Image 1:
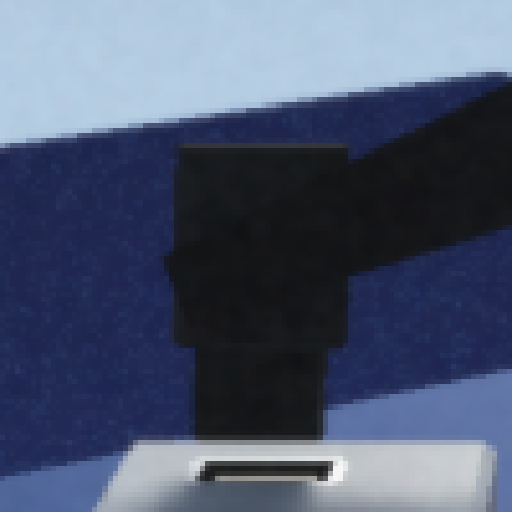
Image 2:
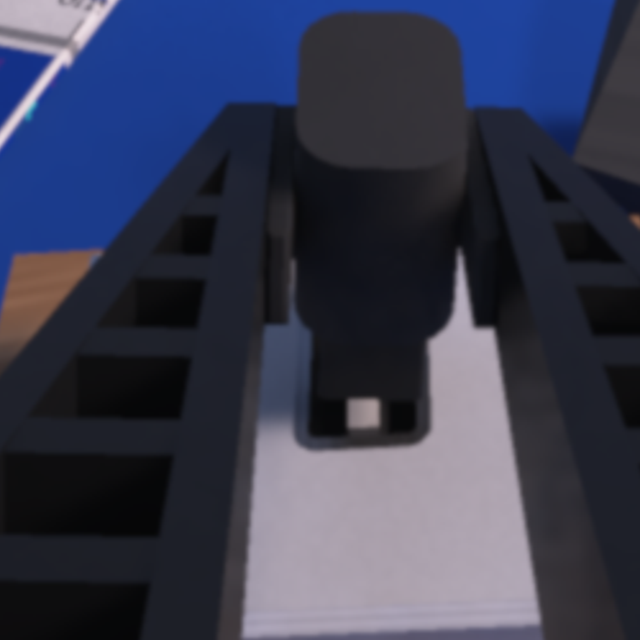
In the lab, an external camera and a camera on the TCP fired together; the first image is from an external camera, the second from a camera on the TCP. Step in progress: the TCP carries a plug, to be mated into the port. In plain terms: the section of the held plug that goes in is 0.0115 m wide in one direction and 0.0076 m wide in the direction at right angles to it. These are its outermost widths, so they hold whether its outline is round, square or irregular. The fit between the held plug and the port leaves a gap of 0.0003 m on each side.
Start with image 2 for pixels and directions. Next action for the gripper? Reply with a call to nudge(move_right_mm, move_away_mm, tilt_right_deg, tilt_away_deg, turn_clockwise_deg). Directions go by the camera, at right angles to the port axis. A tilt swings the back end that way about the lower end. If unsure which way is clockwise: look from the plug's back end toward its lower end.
nudge(-0.9, -0.5, -7, 2, 1)

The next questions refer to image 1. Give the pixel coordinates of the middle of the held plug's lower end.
(259, 439)

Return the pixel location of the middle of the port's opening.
(265, 471)

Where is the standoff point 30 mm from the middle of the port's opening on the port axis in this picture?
(260, 132)

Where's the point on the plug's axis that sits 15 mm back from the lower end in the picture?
(261, 269)

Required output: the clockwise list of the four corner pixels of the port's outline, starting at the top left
(204, 461), (335, 461), (328, 482), (194, 481)

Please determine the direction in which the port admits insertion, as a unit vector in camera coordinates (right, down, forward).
[0.03, 0.93, 0.38]

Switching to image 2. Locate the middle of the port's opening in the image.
(362, 368)

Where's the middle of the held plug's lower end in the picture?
(369, 337)

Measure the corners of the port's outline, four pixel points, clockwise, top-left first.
(312, 309), (414, 303), (417, 433), (307, 439)

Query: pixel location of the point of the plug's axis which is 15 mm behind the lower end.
(375, 197)

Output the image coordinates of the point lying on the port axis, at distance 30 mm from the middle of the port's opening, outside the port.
(317, 72)

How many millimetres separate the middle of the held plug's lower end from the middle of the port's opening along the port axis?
3 mm

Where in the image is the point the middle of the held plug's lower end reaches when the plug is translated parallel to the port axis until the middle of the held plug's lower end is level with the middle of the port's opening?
(373, 361)

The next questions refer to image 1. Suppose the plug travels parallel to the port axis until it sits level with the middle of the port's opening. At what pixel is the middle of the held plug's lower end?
(259, 469)

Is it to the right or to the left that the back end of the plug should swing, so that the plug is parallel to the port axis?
left

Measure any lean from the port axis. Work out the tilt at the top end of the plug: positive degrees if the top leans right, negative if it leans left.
+2°
